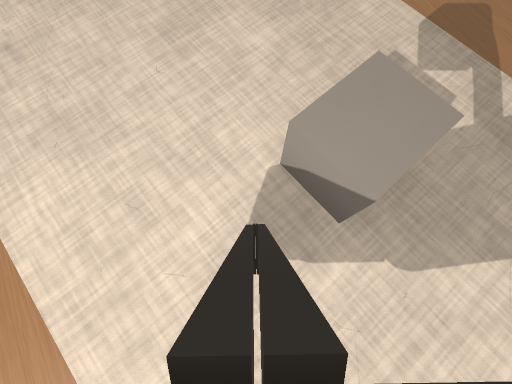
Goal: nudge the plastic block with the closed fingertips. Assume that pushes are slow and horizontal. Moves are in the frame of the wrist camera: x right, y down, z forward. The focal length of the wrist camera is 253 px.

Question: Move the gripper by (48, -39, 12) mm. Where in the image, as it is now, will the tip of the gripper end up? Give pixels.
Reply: (325, 175)

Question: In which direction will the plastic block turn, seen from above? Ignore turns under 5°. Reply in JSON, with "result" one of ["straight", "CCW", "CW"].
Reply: {"result": "straight"}
